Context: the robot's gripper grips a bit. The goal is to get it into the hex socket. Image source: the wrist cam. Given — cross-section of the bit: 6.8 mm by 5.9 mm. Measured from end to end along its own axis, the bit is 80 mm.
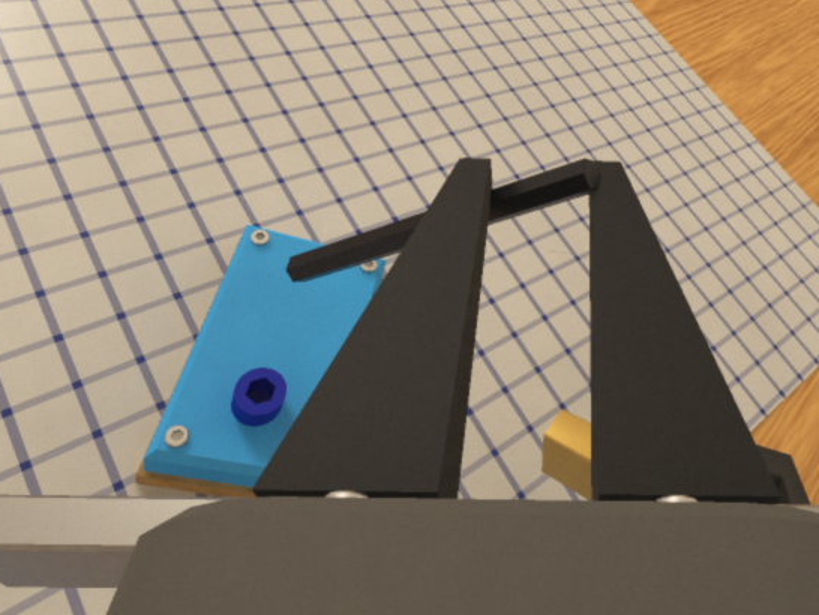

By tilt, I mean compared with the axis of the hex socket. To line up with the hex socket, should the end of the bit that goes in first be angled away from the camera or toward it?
toward
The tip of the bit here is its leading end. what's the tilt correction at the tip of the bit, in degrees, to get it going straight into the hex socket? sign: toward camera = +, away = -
+8°
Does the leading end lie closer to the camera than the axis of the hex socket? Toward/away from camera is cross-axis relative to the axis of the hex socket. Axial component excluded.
No
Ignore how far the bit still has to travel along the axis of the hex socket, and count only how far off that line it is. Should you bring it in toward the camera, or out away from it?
In toward the camera
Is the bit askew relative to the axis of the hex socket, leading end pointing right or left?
Left
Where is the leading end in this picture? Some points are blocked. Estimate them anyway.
(296, 269)
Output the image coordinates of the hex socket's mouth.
(260, 390)
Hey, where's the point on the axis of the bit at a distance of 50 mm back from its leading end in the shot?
(465, 215)
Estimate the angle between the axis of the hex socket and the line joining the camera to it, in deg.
23°
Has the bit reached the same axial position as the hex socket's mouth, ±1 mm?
No
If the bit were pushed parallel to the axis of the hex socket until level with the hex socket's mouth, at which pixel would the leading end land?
(272, 356)
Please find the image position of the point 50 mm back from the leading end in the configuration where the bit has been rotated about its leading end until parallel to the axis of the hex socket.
(336, 129)
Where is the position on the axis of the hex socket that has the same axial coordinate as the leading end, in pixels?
(283, 306)
